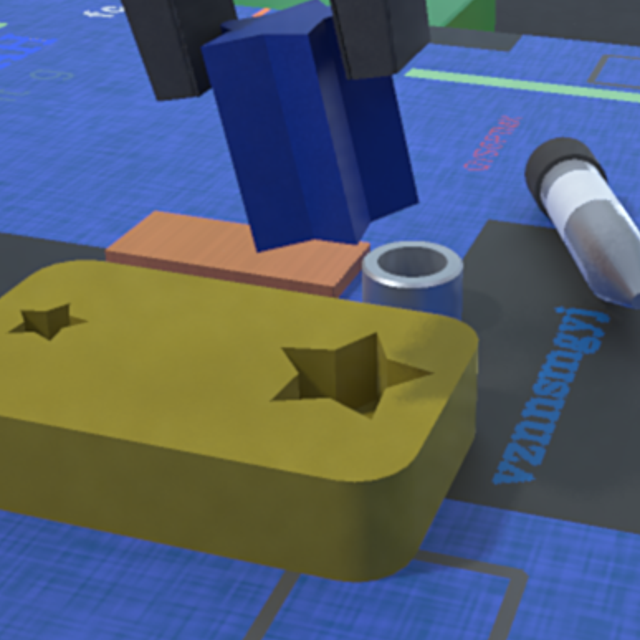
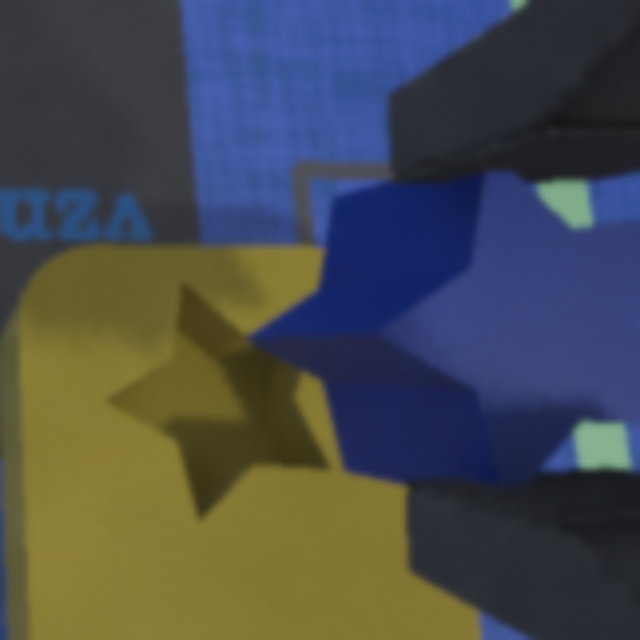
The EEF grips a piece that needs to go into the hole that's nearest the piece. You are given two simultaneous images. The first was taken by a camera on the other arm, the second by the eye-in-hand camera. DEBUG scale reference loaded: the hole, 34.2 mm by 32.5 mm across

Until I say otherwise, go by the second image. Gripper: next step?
Swing the piece's rear end 12° toward the top of the picture, pivoting on its leading end. Shift the piece 7.2 mm to the left and 1.0 mm toward the bottom of the picture. Then guide it straight in.
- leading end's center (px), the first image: [332, 220]
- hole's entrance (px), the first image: [347, 373]
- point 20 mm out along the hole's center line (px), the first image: [345, 286]
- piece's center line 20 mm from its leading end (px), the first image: [307, 118]
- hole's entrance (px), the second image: [228, 398]
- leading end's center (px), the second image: [379, 332]
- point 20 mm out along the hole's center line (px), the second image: [273, 369]
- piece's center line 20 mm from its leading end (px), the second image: [457, 329]
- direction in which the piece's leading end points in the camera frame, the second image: [-0.25, 0.04, 0.97]
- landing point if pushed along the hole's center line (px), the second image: [277, 393]
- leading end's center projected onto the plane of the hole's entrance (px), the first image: [336, 391]

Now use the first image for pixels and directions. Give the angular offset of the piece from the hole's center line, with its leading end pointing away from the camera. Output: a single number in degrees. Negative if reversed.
-5

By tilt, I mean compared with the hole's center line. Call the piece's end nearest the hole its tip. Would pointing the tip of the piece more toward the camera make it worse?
Yes
